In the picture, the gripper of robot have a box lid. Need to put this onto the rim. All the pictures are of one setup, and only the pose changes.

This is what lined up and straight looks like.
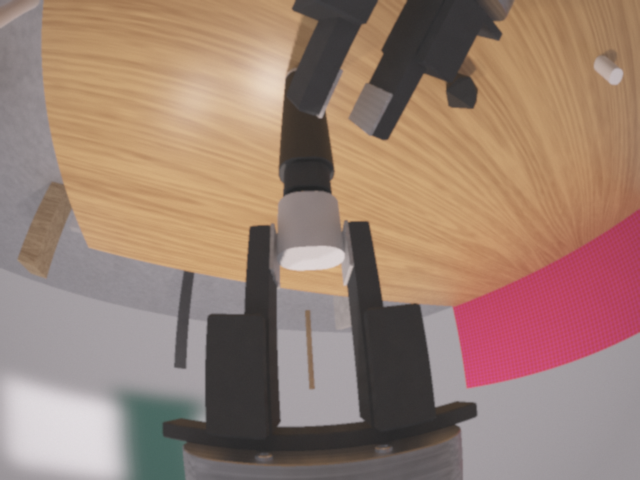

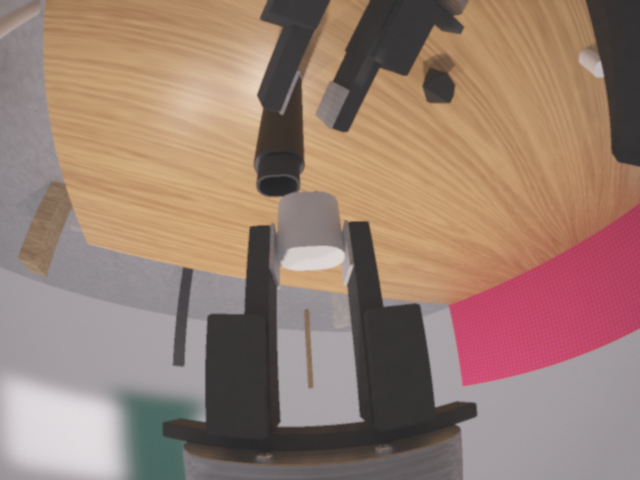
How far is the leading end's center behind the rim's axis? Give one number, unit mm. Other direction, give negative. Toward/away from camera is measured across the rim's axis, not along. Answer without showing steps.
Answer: -7
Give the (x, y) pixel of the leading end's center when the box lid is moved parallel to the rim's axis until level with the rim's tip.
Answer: (306, 177)

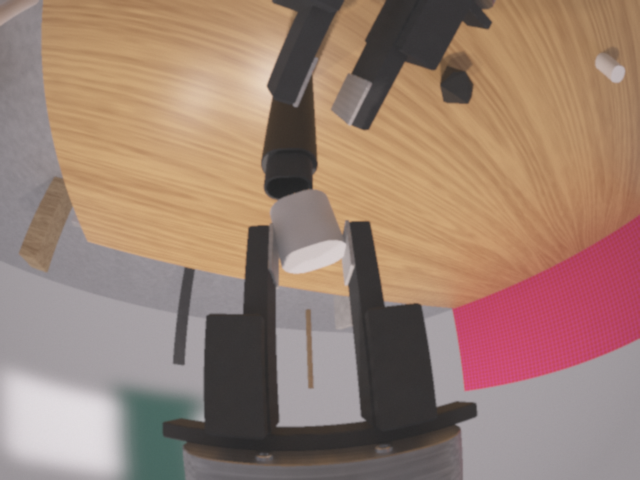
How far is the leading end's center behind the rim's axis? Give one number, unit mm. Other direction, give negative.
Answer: 4
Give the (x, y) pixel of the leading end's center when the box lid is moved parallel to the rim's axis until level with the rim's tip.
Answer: (299, 194)
